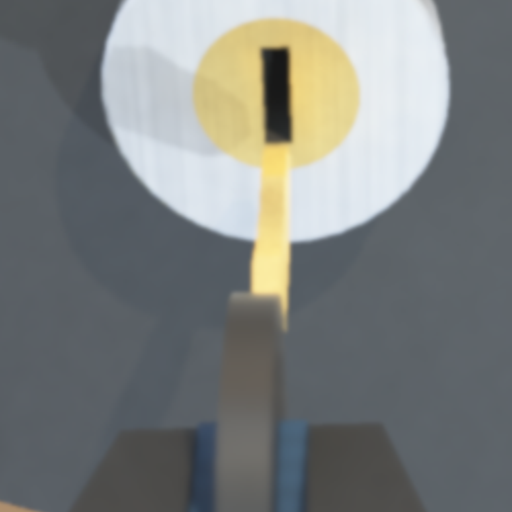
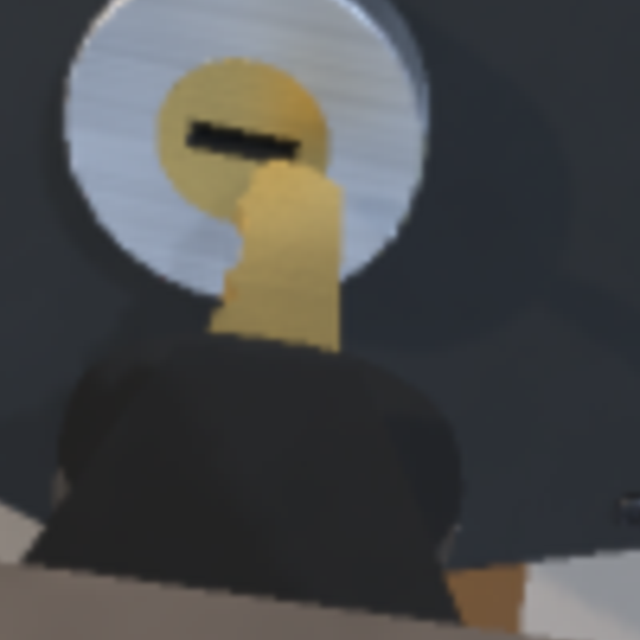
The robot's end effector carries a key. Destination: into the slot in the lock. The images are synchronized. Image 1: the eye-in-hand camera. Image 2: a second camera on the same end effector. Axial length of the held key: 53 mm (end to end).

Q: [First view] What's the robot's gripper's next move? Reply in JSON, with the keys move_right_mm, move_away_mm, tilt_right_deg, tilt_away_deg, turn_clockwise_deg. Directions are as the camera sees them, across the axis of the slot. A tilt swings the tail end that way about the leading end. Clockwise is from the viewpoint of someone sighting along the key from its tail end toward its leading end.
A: {"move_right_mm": -0.4, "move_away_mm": -4.3, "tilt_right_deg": 0, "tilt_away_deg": -5, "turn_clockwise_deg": 0}
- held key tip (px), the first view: (277, 159)
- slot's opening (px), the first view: (276, 95)
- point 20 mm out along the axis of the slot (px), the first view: (269, 204)
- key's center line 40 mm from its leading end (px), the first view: (257, 484)
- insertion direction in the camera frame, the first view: [-0.06, -0.49, 0.87]
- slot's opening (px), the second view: (242, 144)
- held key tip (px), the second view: (286, 173)
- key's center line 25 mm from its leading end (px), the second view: (273, 331)
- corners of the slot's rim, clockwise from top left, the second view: (189, 118), (300, 140), (295, 169), (185, 147)
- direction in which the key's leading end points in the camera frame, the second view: [-0.02, -0.58, 0.81]
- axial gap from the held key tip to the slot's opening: 4.0 mm
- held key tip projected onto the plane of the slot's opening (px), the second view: (292, 153)
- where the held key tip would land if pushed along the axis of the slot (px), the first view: (278, 139)
